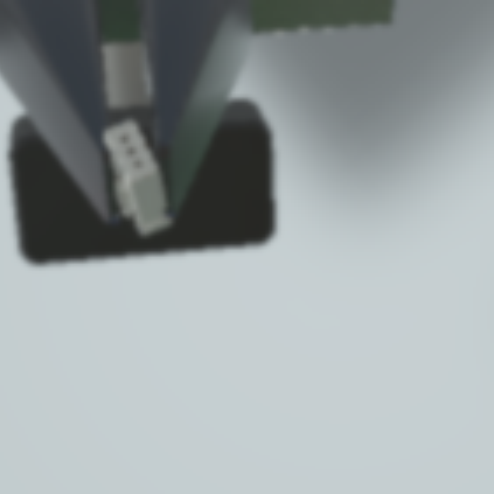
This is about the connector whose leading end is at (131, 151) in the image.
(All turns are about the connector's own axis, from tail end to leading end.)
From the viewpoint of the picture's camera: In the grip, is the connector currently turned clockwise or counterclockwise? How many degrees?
19 degrees counterclockwise
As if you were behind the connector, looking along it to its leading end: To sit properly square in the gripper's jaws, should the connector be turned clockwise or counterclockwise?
counterclockwise
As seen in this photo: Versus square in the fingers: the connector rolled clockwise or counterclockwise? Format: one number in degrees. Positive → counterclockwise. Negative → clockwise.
19
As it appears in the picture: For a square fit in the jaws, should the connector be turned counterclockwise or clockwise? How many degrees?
19 degrees clockwise
